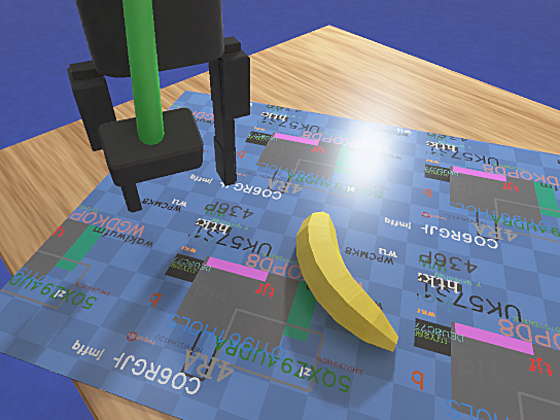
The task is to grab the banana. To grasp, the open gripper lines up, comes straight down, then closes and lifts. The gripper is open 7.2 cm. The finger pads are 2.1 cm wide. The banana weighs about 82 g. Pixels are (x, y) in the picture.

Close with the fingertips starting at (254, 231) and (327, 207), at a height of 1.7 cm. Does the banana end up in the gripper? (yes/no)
no
